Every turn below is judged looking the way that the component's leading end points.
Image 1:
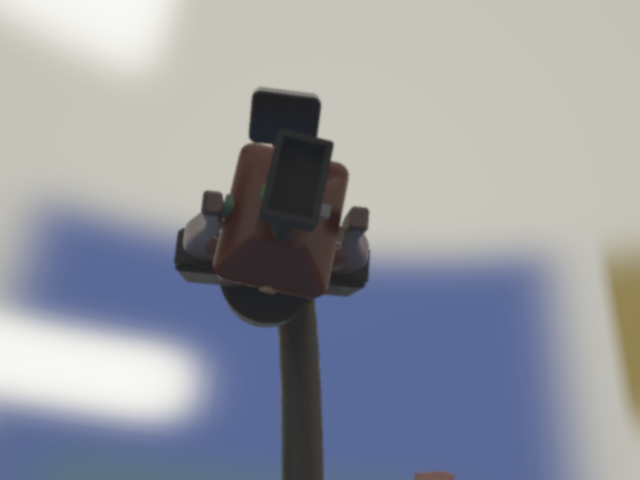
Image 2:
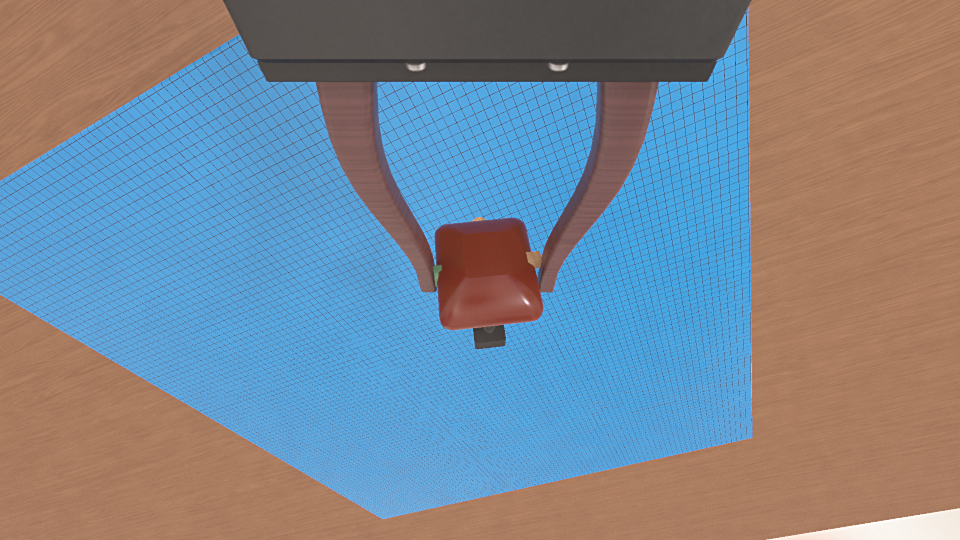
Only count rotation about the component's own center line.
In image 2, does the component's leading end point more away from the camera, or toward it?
away
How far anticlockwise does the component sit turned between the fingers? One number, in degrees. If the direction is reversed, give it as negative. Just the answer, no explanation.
7
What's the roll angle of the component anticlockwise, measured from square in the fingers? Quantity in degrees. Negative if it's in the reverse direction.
7
